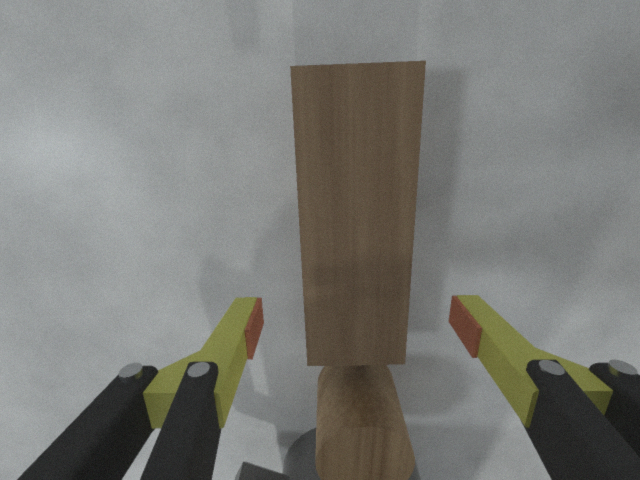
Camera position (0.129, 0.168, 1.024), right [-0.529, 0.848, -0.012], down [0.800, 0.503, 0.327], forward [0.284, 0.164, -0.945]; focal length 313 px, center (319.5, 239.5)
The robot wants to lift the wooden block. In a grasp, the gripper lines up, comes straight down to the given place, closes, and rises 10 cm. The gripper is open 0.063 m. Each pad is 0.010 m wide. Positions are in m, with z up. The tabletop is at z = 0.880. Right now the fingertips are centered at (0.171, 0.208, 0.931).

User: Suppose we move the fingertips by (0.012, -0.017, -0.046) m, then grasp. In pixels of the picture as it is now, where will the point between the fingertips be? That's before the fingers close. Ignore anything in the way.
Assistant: (302, 260)

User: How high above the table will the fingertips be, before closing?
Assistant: 0.005 m

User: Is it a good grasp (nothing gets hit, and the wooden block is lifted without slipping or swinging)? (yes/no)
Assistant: no

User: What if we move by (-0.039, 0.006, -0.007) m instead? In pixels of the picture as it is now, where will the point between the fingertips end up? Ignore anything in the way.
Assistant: (436, 219)

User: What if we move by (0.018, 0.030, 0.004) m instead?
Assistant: (398, 391)

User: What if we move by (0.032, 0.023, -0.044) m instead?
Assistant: (351, 330)

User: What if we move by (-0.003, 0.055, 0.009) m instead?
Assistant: (499, 393)

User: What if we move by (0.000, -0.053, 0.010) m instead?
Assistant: (203, 240)

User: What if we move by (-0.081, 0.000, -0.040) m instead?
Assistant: (463, 99)

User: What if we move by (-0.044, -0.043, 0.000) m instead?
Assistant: (314, 118)

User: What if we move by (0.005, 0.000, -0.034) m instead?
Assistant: (342, 276)
